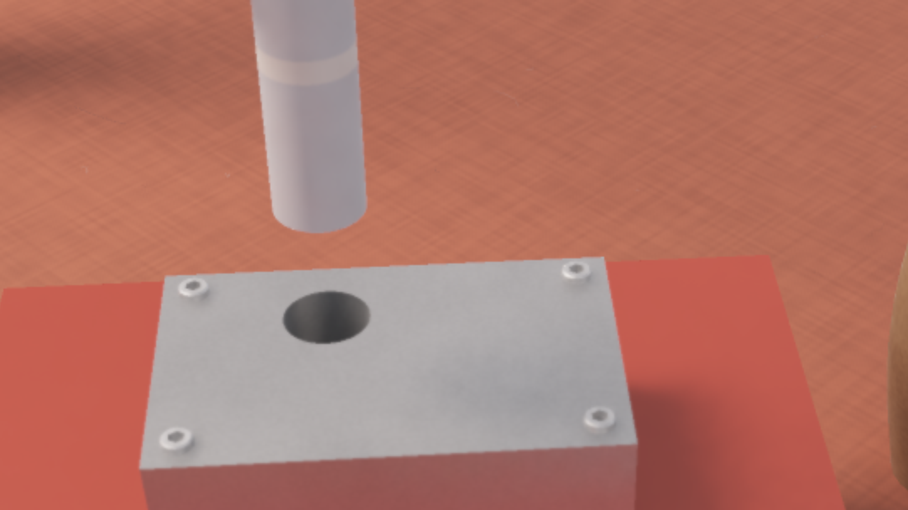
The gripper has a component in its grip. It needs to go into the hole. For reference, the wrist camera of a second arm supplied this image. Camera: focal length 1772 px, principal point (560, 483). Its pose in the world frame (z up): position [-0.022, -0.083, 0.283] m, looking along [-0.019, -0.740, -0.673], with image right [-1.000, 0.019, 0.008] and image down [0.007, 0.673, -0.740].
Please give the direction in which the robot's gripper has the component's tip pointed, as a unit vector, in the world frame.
[0.01, 0.01, -1.00]
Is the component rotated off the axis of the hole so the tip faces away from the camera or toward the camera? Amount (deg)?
Toward, 1 degree
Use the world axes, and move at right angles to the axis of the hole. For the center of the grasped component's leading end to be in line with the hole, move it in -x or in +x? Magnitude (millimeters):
+x, 3.1 mm
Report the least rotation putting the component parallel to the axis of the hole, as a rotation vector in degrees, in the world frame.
[-1, 1, 0]
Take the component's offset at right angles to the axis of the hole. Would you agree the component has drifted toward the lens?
Yes
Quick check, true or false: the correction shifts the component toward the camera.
False
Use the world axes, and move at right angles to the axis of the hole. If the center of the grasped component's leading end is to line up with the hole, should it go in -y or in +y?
-y
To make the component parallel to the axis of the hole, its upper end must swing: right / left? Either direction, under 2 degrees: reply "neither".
neither
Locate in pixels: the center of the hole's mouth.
(326, 317)
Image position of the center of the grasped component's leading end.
(320, 208)
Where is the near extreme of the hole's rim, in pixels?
(329, 343)
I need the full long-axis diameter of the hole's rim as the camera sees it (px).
88 px
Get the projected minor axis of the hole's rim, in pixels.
52 px
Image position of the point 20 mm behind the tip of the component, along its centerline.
(310, 91)
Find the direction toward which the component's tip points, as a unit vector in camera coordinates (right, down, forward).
[-0.02, 0.75, 0.66]
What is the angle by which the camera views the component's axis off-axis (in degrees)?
57 degrees
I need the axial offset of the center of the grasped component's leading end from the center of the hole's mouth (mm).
33.9 mm
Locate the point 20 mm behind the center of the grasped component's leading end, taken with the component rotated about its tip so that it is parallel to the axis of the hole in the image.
(308, 92)
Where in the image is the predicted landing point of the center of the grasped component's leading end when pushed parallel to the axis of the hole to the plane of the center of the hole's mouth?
(337, 381)
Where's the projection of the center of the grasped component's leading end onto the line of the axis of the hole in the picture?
(309, 147)
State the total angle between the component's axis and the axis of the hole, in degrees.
1 degree
